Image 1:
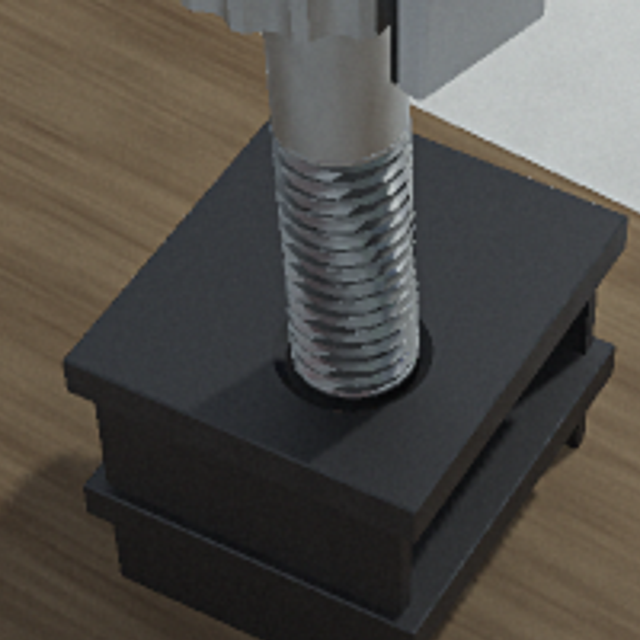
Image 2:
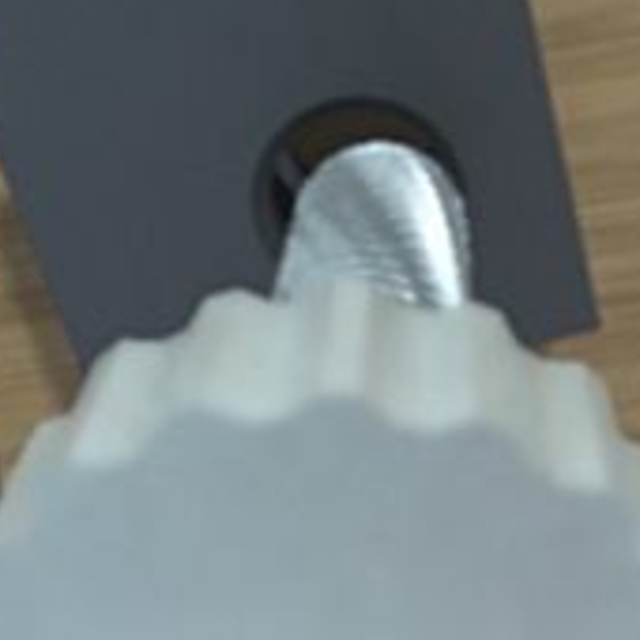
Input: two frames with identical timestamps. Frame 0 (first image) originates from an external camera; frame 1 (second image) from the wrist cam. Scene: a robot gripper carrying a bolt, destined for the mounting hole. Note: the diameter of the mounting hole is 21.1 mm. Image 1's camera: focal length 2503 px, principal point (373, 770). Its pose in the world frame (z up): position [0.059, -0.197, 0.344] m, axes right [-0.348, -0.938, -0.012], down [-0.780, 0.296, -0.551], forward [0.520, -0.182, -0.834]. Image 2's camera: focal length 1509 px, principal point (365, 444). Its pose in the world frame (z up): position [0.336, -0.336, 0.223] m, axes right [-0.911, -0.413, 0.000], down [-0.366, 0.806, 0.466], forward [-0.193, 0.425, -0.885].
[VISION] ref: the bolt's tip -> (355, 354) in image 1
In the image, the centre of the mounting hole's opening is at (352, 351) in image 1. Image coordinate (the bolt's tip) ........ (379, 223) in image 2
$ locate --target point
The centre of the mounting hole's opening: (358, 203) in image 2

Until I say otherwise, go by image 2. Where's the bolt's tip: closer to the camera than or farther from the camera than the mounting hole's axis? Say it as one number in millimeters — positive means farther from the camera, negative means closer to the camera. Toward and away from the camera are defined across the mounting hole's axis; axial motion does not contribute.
2
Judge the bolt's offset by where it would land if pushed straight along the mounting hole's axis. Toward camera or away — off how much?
2 mm away from the camera.
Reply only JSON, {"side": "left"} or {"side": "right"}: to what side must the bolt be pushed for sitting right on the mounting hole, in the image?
{"side": "left"}
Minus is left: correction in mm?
-2 mm
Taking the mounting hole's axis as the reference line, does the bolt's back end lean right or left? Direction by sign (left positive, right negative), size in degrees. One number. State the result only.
2
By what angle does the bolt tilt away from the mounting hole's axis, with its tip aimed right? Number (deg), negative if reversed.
2
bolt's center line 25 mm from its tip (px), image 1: (347, 233)
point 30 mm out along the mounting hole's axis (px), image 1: (348, 208)
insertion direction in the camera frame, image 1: [0.01, 0.55, 0.83]
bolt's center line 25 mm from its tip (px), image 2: (371, 307)
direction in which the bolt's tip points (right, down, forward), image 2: [0.04, -0.46, 0.88]
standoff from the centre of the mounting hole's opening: 2 mm
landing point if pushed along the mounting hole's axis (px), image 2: (379, 217)
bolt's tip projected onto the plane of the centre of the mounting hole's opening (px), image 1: (355, 365)
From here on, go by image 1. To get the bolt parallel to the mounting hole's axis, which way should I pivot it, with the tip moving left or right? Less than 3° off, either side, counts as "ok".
ok
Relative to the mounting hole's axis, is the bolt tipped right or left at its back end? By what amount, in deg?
2° left
